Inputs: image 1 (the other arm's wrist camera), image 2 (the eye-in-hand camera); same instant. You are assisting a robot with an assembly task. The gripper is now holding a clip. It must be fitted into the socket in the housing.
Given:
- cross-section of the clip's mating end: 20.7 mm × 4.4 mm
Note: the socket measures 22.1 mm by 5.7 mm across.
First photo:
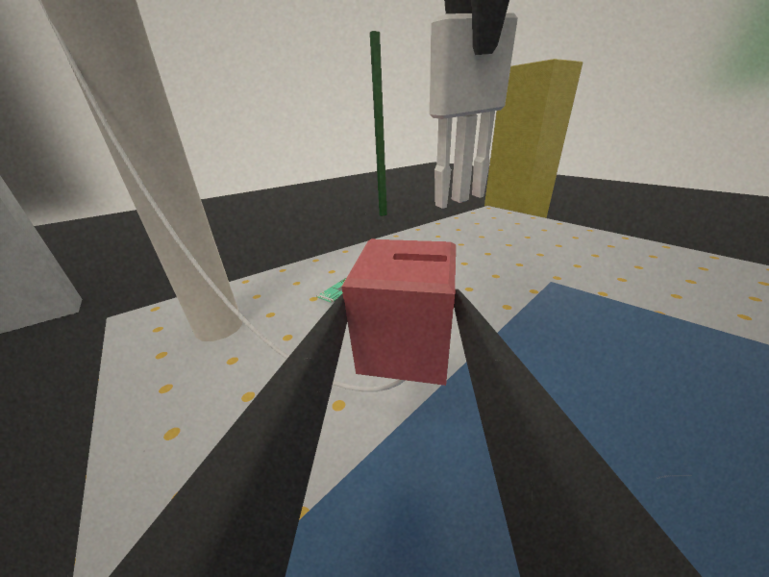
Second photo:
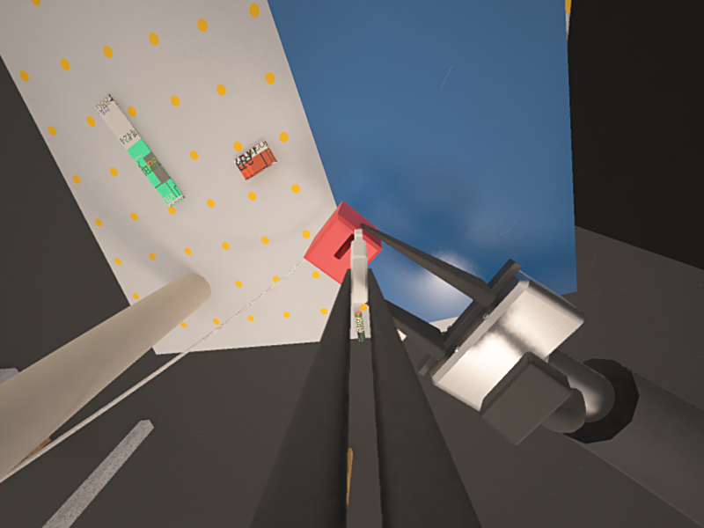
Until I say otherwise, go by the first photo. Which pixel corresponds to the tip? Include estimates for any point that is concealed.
(459, 200)
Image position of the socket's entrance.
(419, 257)
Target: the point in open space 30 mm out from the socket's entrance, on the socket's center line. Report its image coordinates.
(420, 181)
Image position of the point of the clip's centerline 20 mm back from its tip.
(465, 137)
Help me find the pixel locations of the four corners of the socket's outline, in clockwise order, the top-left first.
(394, 253), (447, 255), (446, 261), (392, 259)
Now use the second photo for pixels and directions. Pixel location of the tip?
(358, 244)
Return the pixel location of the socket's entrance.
(345, 246)
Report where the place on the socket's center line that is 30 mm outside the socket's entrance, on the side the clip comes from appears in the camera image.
(342, 263)
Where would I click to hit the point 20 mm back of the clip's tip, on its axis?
(358, 256)
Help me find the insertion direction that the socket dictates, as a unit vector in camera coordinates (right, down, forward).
[0.04, -0.42, 0.91]
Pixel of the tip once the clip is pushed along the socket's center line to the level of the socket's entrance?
(359, 232)
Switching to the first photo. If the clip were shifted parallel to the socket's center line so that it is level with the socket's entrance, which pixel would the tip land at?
(454, 260)
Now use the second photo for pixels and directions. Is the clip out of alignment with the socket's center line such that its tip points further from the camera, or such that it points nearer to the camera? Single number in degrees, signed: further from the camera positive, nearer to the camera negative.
-1
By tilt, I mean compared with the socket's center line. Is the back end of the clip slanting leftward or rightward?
It slants rightward.
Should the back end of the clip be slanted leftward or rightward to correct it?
It should be slanted leftward.
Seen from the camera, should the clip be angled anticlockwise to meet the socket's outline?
No
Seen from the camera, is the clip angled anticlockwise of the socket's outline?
Yes
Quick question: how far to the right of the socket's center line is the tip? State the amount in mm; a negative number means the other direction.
8
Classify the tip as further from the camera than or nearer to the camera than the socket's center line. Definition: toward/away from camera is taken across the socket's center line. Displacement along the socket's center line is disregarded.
nearer
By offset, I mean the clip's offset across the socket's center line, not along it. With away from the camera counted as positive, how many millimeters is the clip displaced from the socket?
-12 mm
